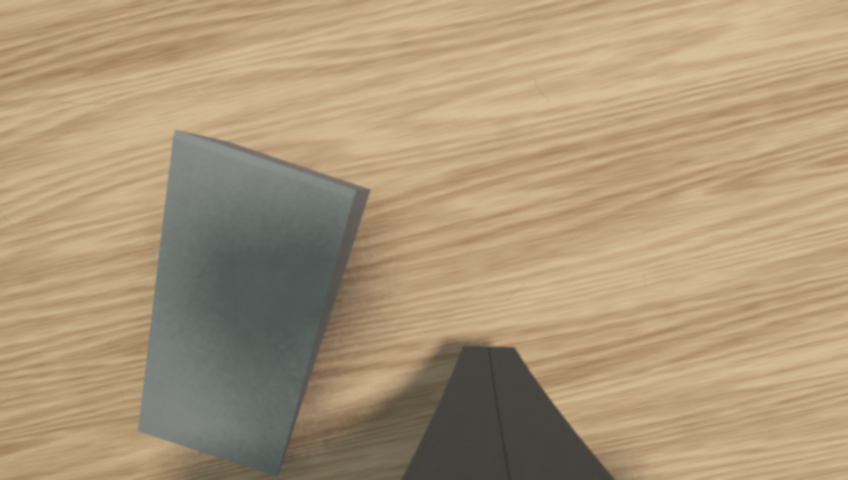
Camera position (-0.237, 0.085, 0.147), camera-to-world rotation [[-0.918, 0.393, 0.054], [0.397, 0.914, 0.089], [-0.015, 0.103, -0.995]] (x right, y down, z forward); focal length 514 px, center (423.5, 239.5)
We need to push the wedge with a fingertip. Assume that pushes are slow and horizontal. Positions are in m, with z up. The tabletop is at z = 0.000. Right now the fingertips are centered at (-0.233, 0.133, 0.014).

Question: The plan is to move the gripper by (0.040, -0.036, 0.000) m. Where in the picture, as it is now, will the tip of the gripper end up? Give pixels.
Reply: (294, 296)

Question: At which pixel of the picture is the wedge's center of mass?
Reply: (254, 278)

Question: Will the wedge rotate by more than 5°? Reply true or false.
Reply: false

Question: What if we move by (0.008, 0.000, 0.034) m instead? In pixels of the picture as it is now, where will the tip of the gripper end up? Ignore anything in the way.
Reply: (467, 434)

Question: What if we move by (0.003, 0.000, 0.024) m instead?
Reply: (484, 403)
